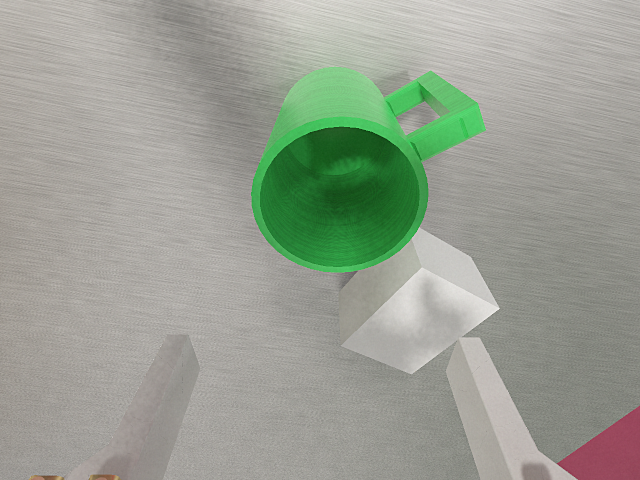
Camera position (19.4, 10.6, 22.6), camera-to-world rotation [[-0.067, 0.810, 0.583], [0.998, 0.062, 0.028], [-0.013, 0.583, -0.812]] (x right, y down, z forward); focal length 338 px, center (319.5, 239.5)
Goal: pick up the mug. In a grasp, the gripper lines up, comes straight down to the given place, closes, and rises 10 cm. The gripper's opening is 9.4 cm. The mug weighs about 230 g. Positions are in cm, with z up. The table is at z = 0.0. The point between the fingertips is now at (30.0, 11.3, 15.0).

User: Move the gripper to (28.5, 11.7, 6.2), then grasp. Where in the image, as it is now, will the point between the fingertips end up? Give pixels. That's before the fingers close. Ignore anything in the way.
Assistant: (332, 201)

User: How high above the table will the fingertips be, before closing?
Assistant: 6.2 cm

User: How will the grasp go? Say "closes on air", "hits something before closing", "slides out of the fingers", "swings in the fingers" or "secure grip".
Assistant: secure grip

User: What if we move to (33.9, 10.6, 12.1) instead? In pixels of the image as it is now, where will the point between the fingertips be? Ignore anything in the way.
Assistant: (304, 352)

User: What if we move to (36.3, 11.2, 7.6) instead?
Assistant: (315, 316)

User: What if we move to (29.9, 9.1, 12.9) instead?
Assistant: (270, 307)

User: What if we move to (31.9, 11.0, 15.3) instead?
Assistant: (311, 391)

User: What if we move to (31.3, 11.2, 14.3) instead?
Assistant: (319, 359)

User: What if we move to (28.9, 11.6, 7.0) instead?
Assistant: (331, 214)

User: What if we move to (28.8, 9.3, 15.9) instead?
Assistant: (263, 352)
